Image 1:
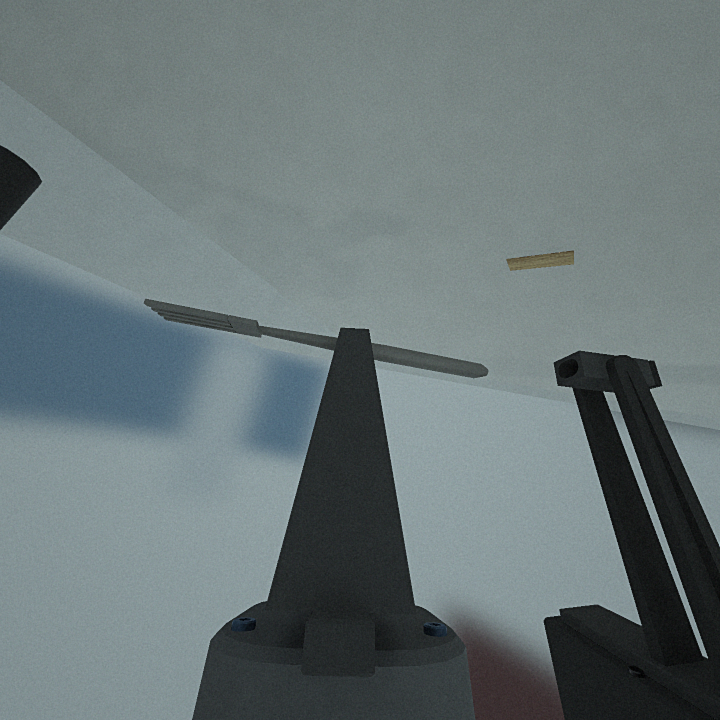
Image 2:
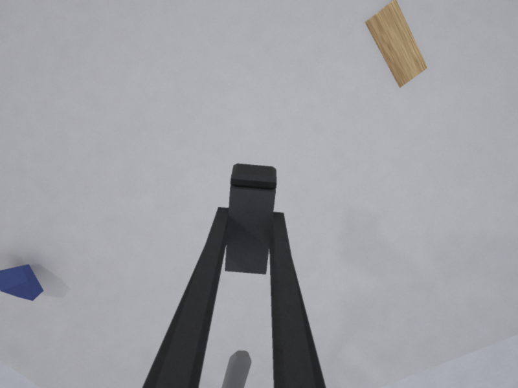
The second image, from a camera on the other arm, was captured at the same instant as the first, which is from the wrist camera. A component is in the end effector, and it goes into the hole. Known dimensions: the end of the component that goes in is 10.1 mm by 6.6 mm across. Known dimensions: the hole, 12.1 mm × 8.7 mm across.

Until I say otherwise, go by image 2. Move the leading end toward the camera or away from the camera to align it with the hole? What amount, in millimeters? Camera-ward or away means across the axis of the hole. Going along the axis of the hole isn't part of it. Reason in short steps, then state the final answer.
Image 2: leading end at (242, 354), hole at (246, 263)
Image 1: leading end at (484, 372), hole at (567, 368)
Let g be the gap along the axis, d the offset away from image 2's camera, and s the offset to the right in image 2
s ≈ 1.9 mm
In image 2 it looks 39.0 mm out along the axis: 0.82 g - 0.57 d = 39.0
In image 1 it looks 6.9 mm across the axis (down is positive): -0.9 d + 0.44 s = 6.9
Solving: g = 42.9 mm, d = -6.7 mm
Answer: Away, 6.7 mm
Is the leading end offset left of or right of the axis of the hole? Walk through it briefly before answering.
Leading end at (242, 354), hole at (246, 263)
Gap along the axis ≈ 43.0 mm
Pushed straight in, it lands at (250, 273)
Its miss has a component of 4.8 px right
Scale that way ≈ 2.51 px/mm
Offset = 4.8 / 2.51 = 1.9 mm
Answer: Right
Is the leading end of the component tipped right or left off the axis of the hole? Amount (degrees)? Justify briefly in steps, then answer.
Leading end at (242, 354)
10 mm back along its center line: (237, 369)
If it were straight, that would be at (240, 370)
The difference has a component of 3.0 px left
At about 2.24 px/mm, that's 3.0 / 2.24 = 1.3 mm
Its tail end leans asin(1.3 / 10) = 7° that way, so its leading end points right
Answer: Right, 7°
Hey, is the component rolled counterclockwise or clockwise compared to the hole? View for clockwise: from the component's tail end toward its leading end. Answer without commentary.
Clockwise
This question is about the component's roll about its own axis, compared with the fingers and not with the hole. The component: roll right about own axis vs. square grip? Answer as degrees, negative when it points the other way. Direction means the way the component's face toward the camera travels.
22
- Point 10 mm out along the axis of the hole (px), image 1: (549, 366)
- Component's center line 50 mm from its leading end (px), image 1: (385, 353)
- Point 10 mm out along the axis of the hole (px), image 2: (244, 283)
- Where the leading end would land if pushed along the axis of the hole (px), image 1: (567, 382)
